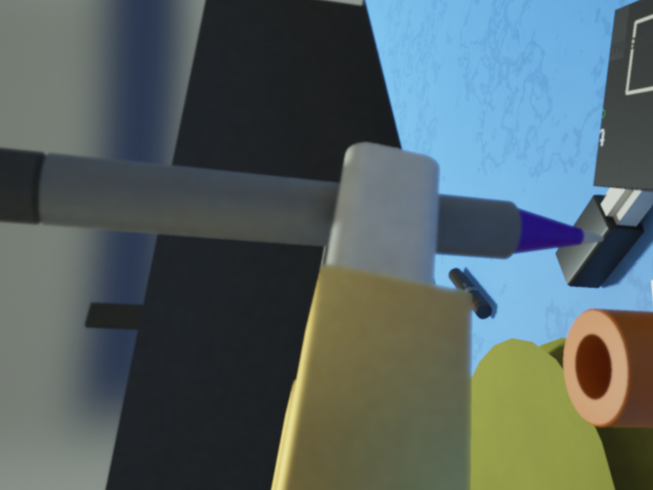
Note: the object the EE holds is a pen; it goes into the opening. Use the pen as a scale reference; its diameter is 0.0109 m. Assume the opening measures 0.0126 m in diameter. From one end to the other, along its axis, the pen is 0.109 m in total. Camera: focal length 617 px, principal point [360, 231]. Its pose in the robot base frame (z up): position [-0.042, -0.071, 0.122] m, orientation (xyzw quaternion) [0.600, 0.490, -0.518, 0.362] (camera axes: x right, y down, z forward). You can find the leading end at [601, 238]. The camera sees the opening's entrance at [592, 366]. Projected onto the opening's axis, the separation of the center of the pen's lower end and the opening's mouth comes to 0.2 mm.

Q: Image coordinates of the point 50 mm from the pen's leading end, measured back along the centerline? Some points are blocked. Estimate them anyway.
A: [355, 216]
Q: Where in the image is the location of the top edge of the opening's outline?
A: [593, 333]
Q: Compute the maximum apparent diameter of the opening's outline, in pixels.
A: 66 px
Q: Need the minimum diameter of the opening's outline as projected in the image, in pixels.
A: 37 px
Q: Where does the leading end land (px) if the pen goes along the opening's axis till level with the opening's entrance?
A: [602, 238]
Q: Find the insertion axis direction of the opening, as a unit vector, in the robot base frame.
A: [0.00, 0.00, -1.00]
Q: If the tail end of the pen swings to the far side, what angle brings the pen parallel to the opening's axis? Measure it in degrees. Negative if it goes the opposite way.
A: 5
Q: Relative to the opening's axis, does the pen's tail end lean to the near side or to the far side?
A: Near side
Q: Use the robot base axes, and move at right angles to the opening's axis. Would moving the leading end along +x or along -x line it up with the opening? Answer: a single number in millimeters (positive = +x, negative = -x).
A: 24.0
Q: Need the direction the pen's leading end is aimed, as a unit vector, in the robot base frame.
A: [-0.02, -0.08, -1.00]
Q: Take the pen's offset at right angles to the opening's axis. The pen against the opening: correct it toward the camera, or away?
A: away
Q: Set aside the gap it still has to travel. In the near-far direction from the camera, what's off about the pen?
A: It's too near the camera.
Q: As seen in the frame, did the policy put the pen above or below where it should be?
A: Above
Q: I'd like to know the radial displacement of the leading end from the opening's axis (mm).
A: 25.0 mm
